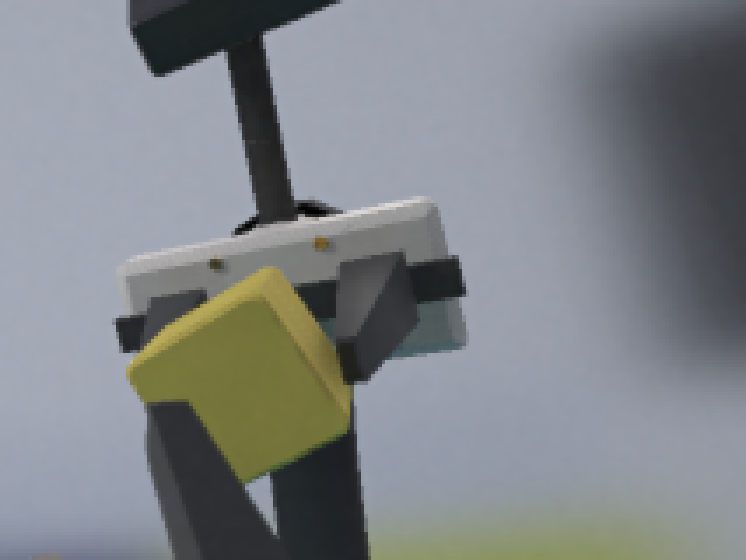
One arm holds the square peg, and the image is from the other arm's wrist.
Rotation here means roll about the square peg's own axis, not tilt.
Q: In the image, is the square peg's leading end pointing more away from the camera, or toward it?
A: toward

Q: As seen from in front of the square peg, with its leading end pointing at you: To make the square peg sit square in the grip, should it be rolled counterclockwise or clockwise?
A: clockwise
